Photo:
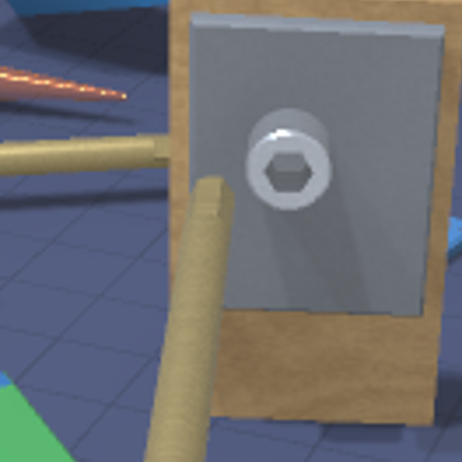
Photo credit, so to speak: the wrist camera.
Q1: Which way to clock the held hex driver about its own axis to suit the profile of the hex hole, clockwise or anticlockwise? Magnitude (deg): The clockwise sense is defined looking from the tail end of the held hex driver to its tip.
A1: Clockwise, 4.7°

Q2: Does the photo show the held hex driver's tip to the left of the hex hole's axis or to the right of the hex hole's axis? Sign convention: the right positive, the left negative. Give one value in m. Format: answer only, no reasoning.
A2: -0.0076

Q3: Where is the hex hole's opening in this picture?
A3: (288, 172)

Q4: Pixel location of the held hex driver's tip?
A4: (212, 195)

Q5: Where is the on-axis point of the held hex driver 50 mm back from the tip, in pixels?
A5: (177, 442)

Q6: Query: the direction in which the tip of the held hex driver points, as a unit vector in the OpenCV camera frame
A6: [-0.02, -0.53, 0.85]

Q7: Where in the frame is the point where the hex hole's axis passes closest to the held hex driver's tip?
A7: (287, 195)

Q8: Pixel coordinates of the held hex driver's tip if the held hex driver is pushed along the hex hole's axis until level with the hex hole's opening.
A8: (215, 172)
